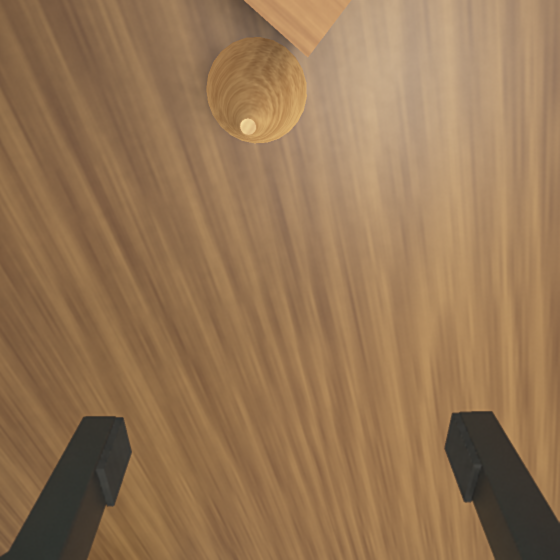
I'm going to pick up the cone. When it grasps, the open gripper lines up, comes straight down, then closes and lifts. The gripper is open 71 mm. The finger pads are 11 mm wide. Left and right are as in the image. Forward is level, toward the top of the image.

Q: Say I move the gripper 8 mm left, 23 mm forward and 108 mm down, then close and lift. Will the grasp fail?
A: Yes

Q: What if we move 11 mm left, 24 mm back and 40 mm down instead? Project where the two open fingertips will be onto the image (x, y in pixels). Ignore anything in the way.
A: [139, 388] and [361, 385]
